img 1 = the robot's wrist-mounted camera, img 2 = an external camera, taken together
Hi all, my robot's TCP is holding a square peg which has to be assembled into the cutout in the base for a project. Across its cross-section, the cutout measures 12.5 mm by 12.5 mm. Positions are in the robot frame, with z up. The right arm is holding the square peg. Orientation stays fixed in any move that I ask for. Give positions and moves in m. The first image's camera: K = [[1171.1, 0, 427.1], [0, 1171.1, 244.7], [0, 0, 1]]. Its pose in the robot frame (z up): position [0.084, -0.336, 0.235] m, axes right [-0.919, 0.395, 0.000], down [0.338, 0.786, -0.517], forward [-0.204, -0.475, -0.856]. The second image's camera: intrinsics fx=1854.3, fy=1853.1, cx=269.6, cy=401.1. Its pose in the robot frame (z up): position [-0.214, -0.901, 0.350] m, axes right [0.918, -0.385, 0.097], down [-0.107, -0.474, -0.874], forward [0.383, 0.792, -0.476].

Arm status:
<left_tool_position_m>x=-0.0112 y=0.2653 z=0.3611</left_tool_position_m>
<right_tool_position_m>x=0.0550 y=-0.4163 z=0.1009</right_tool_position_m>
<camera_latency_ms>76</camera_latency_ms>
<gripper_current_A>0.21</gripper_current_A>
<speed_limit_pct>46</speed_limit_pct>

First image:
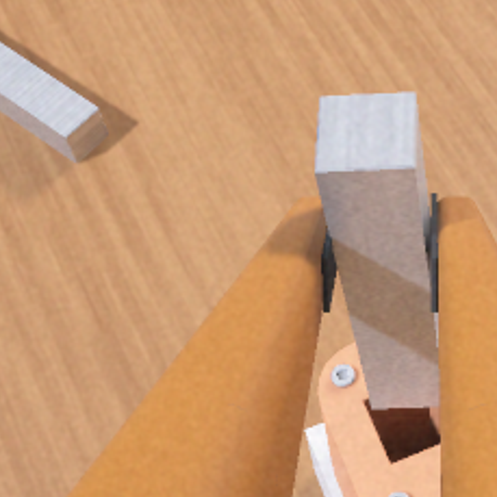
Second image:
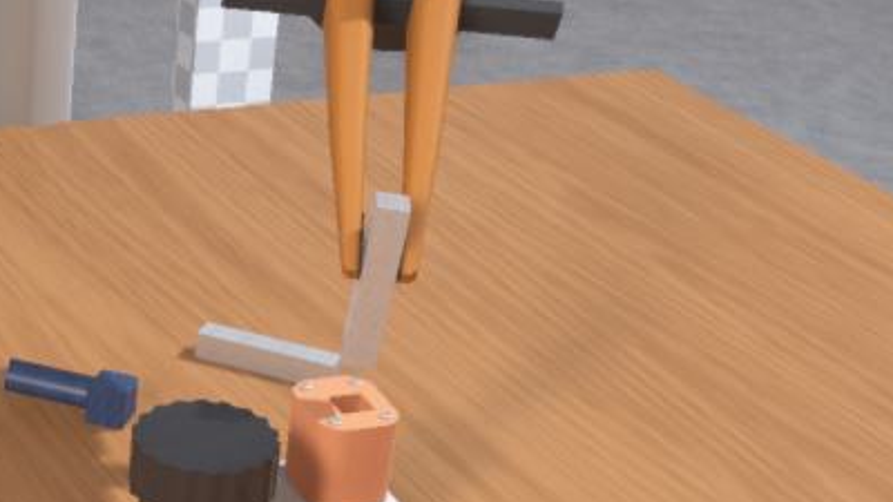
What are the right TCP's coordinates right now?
x=0.0550 y=-0.4163 z=0.1009

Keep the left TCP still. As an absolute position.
x=-0.0112 y=0.2653 z=0.3611

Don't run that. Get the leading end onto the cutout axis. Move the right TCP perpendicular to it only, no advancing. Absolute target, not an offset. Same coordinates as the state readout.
x=0.0550 y=-0.4163 z=0.1009
